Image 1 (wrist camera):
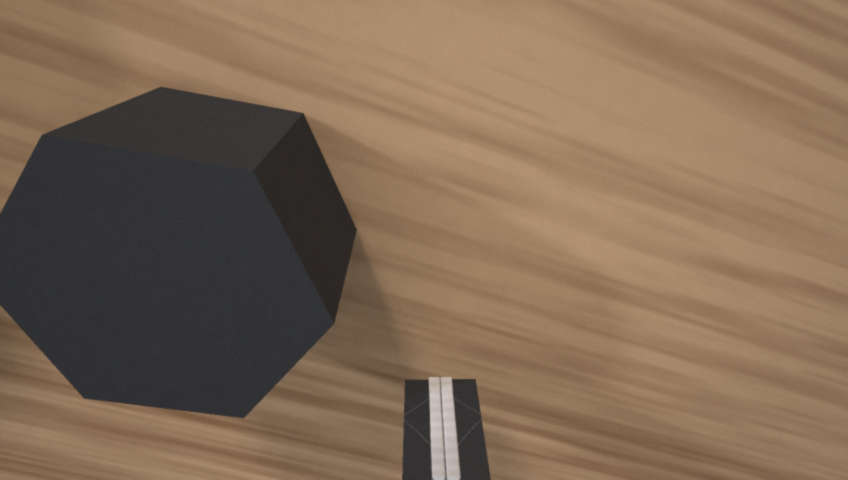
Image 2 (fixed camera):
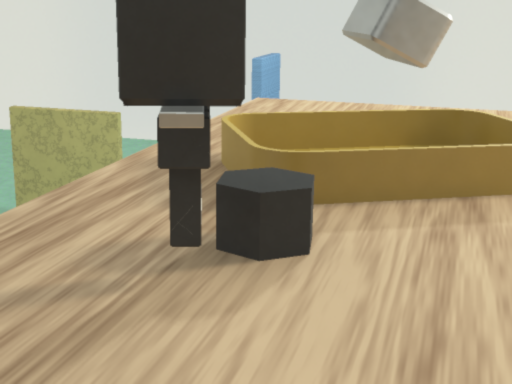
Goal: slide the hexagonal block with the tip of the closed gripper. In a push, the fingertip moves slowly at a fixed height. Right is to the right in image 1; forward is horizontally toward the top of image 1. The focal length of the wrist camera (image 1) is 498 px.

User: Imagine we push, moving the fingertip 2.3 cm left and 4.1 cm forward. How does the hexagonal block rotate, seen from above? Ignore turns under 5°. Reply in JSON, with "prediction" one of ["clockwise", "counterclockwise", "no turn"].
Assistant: {"prediction": "counterclockwise"}

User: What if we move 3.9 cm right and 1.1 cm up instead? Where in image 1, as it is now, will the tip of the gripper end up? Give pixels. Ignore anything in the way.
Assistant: (630, 436)

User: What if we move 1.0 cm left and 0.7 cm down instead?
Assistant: (397, 377)

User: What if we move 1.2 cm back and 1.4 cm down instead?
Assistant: (436, 394)
